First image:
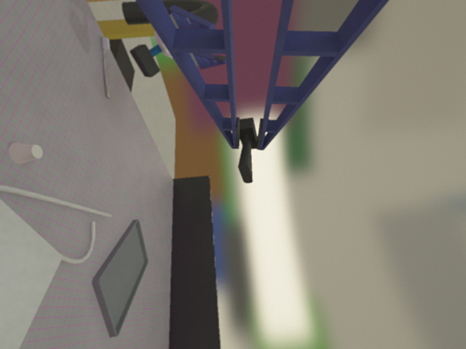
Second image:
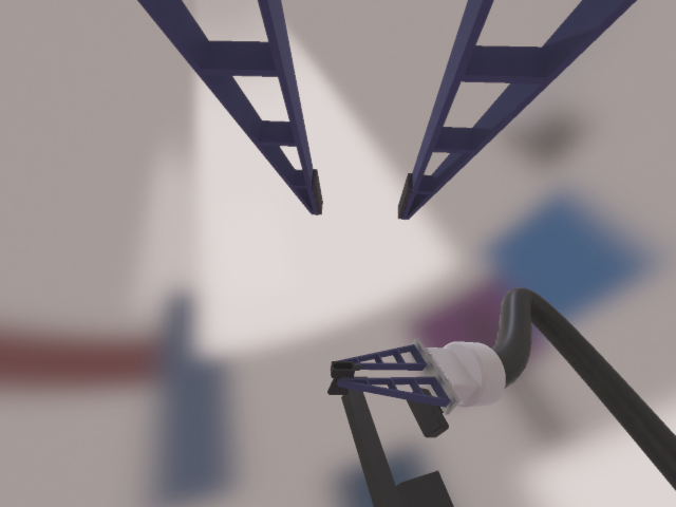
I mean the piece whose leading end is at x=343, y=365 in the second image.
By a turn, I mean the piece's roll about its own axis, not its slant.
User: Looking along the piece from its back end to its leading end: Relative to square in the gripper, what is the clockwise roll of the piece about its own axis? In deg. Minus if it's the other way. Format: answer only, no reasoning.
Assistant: -13
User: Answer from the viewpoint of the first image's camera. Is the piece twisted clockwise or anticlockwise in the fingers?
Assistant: Anticlockwise
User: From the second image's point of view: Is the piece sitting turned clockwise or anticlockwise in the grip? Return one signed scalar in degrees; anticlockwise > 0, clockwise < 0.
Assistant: -13
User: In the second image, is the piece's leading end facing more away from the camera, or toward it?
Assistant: Toward
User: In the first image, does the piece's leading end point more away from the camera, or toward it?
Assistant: Away
